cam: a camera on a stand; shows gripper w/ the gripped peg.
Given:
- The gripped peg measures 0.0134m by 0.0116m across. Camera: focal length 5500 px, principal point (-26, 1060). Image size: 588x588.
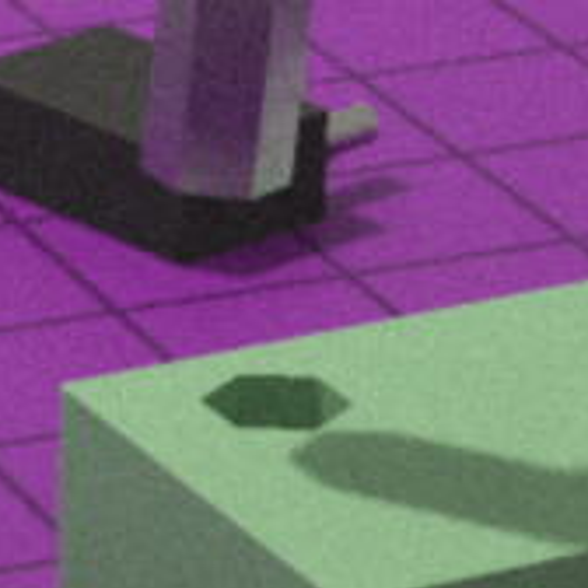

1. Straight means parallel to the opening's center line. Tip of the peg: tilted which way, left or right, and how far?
5° to the left
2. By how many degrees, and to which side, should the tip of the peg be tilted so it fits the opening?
5° to the right
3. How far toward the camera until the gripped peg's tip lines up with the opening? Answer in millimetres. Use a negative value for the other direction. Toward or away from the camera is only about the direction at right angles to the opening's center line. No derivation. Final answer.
-3.0
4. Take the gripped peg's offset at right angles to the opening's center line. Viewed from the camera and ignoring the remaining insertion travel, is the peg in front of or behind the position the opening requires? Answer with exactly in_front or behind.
in_front
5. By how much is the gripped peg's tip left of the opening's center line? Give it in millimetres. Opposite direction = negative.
6.2
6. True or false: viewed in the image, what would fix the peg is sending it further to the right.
True
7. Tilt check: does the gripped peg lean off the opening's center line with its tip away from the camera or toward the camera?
Toward
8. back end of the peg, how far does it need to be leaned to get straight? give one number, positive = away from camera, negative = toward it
-3°
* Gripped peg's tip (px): (215, 175)
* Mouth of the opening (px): (276, 402)
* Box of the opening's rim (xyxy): [203, 374, 350, 430]
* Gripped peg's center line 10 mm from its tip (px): (227, 66)
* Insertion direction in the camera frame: [0.00, 0.86, 0.51]
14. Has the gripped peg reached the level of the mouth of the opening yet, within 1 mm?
No
